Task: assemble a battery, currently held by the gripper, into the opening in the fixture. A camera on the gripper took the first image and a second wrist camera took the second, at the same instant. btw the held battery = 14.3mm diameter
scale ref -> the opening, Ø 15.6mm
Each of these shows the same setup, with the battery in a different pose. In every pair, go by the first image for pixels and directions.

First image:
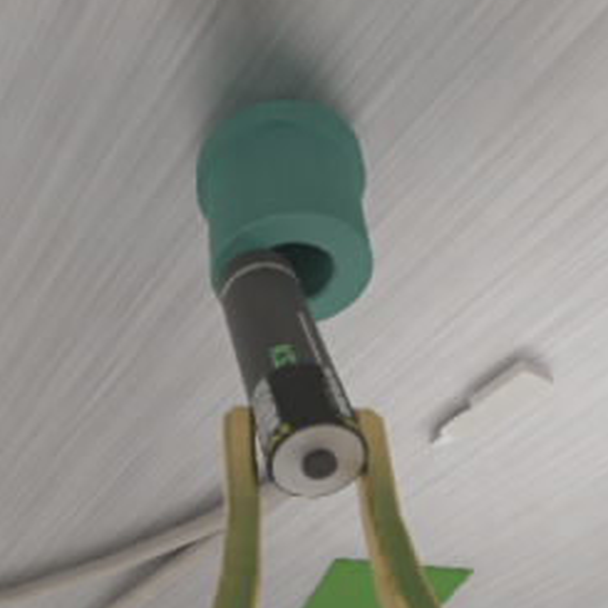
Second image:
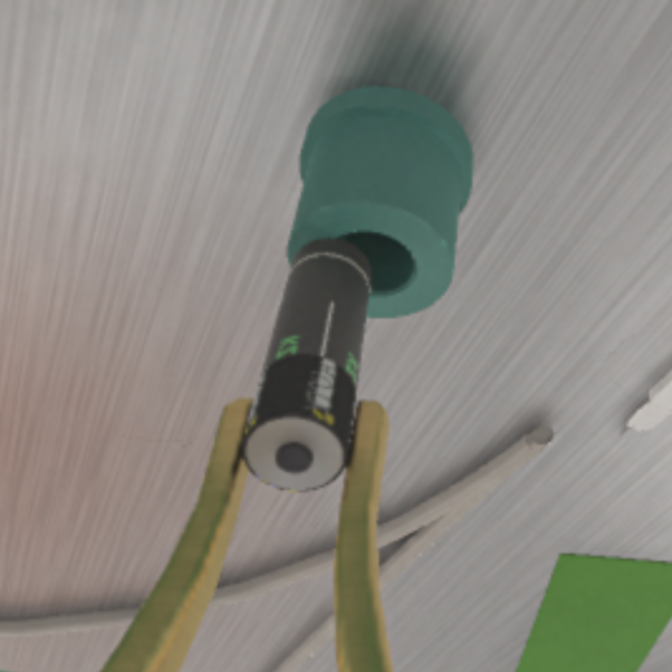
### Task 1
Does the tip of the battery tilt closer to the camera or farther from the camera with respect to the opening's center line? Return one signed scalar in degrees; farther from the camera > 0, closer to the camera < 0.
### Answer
+15
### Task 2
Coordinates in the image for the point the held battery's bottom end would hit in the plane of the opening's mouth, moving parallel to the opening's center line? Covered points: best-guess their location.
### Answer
(254, 274)
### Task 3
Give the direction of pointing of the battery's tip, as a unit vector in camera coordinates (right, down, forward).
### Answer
[-0.09, -0.56, 0.82]

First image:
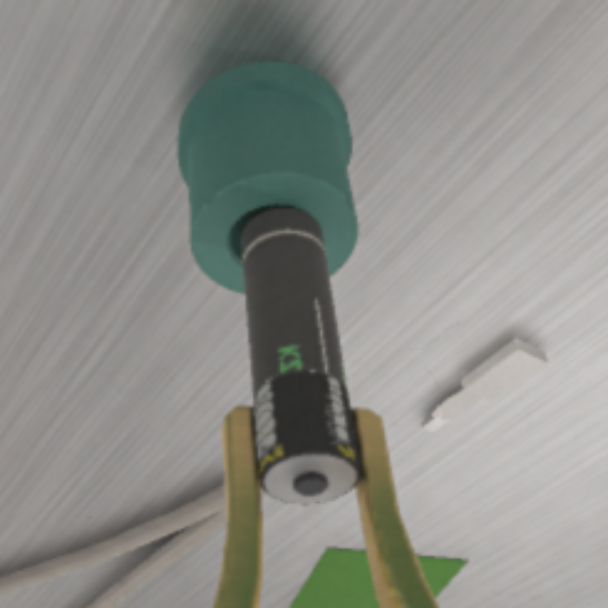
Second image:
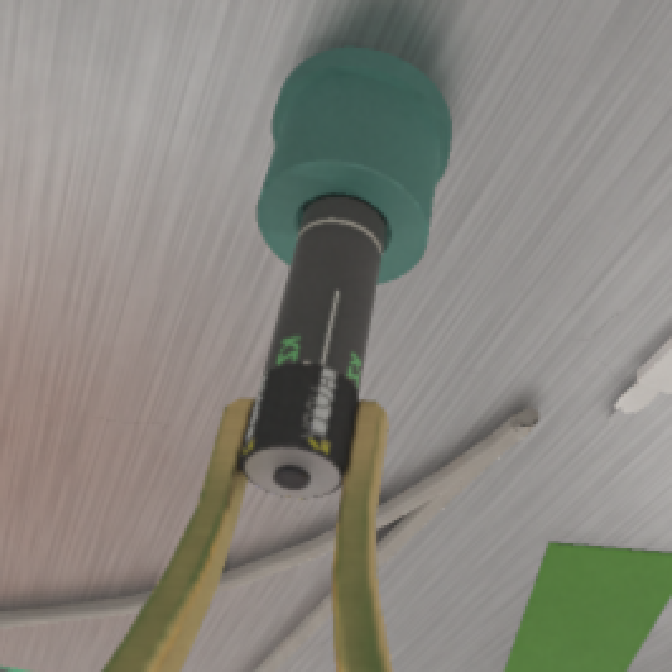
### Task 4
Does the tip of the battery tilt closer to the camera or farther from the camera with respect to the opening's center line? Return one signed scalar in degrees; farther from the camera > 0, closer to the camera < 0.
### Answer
0
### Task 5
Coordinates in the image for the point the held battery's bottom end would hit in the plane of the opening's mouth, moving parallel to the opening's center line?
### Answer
(280, 230)
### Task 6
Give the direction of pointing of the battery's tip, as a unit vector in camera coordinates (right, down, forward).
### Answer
[0.00, -0.76, 0.64]

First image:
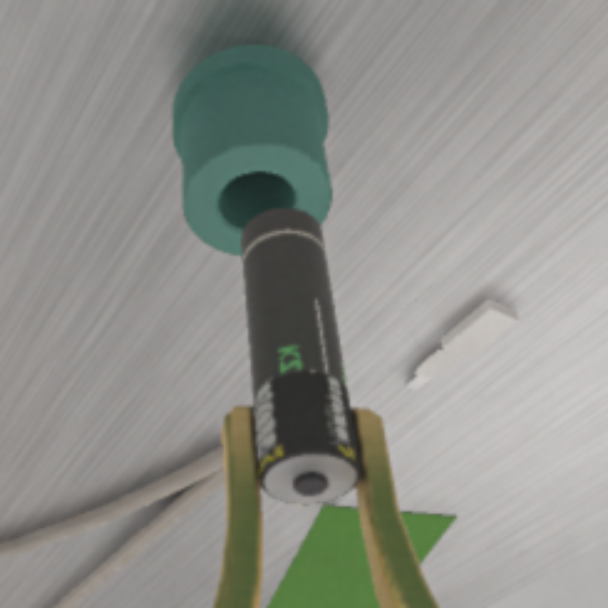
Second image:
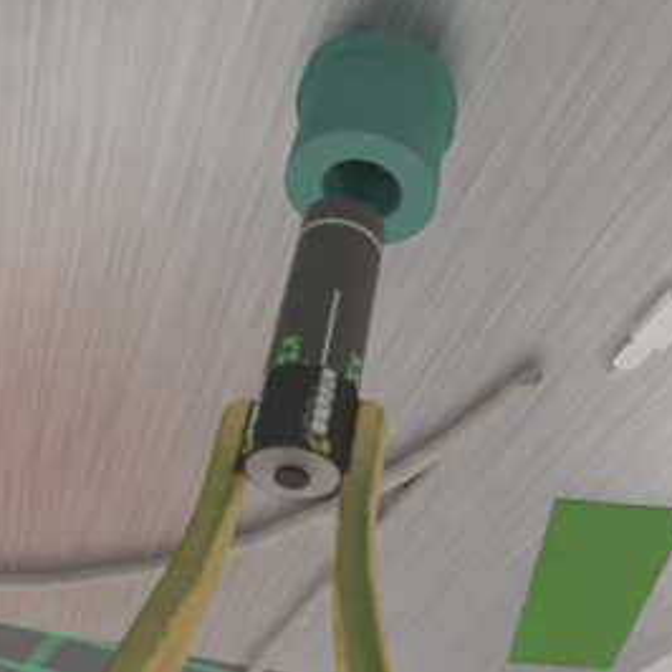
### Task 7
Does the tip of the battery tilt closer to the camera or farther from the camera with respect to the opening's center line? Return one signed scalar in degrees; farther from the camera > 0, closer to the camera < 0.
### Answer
0
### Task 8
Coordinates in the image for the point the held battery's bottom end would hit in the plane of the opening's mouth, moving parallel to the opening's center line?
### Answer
(271, 157)
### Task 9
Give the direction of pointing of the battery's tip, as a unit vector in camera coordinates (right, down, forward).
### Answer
[0.00, -0.76, 0.64]

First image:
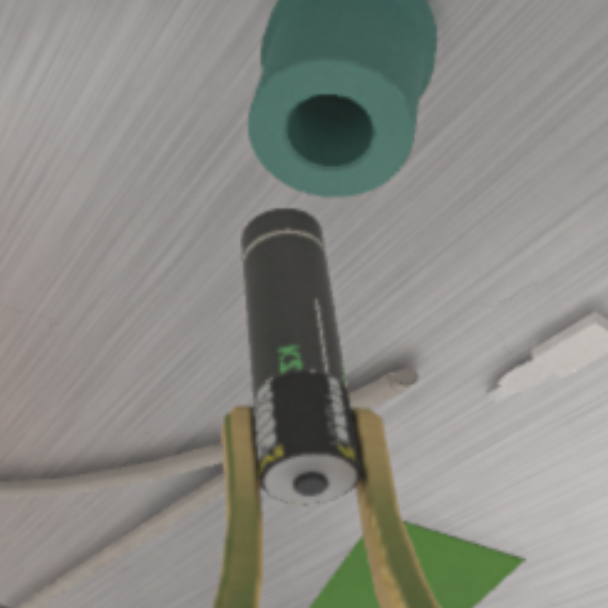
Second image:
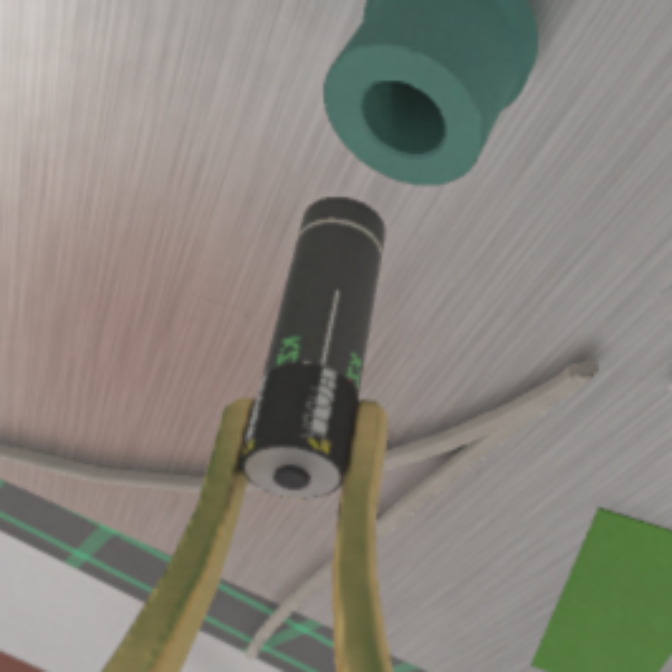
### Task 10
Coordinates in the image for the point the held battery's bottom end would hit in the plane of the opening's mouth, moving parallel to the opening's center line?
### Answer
(298, 169)
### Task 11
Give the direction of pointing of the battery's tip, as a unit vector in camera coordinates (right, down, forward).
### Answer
[0.00, -0.76, 0.64]

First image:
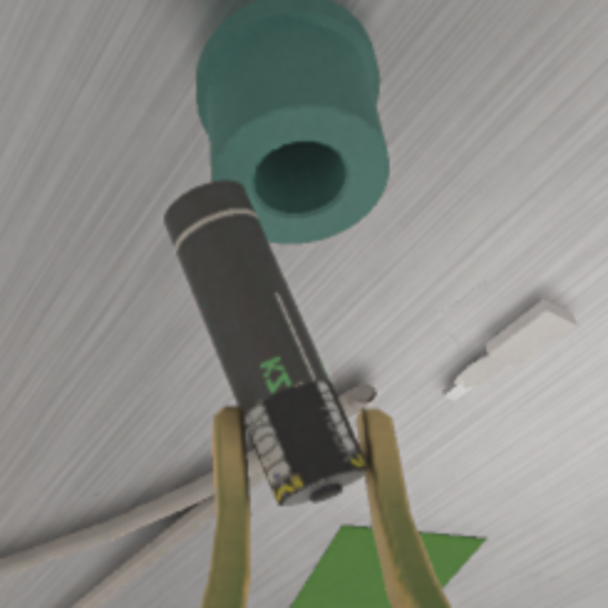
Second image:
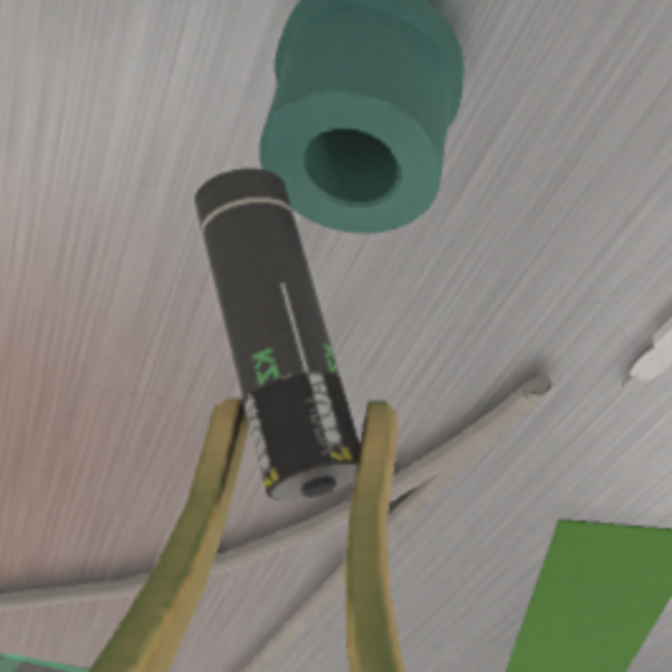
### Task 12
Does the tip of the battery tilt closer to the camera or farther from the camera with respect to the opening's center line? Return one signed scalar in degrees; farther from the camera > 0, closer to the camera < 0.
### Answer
-22
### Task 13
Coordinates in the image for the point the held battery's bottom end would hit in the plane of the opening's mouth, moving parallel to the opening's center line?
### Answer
(202, 176)
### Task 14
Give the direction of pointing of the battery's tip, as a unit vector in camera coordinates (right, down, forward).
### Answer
[-0.33, -0.88, 0.35]
